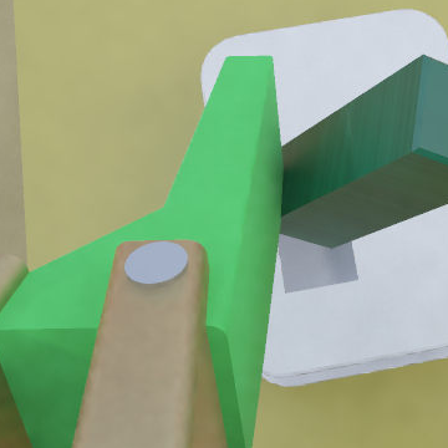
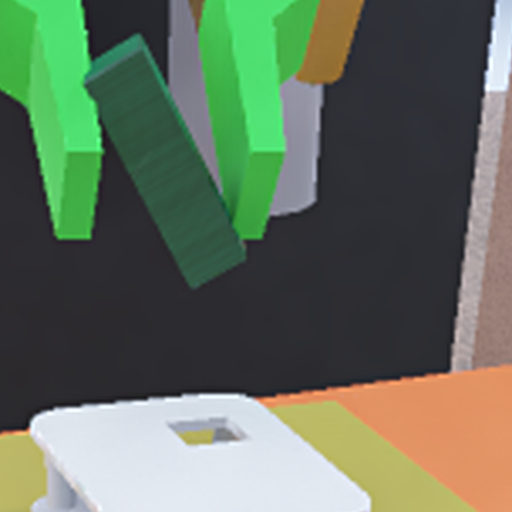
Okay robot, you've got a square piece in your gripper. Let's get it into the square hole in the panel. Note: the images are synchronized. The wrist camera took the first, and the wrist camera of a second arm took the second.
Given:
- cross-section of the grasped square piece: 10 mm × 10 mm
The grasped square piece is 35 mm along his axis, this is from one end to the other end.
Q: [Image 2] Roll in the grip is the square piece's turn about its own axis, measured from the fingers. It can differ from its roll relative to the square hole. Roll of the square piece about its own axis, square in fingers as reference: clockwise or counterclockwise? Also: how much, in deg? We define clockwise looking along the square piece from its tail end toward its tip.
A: Clockwise, 10°

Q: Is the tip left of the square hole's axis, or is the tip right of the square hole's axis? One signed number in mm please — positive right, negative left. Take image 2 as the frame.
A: 0.4

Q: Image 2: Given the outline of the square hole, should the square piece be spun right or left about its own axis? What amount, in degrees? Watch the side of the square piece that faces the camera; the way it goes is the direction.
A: Right, 19°

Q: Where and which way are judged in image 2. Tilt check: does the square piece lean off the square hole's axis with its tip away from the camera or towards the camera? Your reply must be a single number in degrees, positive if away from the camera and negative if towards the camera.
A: 5

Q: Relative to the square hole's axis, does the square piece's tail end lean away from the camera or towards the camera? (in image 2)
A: Towards

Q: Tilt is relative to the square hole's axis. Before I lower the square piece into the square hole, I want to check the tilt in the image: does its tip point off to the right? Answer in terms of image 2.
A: Yes

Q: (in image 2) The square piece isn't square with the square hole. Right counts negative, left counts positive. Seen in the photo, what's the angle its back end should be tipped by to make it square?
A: -30°

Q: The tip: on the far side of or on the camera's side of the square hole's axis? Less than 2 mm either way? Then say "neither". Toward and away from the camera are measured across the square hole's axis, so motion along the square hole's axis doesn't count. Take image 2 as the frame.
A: neither

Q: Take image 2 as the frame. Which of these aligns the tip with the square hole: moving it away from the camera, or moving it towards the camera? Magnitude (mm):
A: Towards, 0.2 mm
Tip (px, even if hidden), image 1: x=300, y=201
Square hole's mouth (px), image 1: x=315, y=250
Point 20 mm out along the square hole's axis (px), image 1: x=308, y=215
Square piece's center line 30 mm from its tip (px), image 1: x=436, y=132
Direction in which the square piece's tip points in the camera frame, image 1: [-0.51, 0.27, 0.82]
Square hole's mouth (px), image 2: x=208, y=431
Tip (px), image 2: x=218, y=264
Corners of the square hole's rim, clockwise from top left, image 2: x=165, y=423, x=227, y=416, x=252, y=439, x=188, y=446
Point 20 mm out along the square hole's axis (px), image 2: x=213, y=310
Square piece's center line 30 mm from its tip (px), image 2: x=125, y=86
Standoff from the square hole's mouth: 27.2 mm
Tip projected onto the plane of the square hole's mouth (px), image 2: x=211, y=430
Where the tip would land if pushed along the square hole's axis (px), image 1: x=312, y=251

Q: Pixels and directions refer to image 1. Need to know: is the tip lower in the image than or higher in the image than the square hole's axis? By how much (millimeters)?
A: Lower, 0.2 mm

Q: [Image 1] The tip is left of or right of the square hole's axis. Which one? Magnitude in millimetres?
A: Left, 0.5 mm

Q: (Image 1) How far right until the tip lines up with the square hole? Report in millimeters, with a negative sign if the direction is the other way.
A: 0.5

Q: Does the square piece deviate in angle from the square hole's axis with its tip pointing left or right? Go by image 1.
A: Left
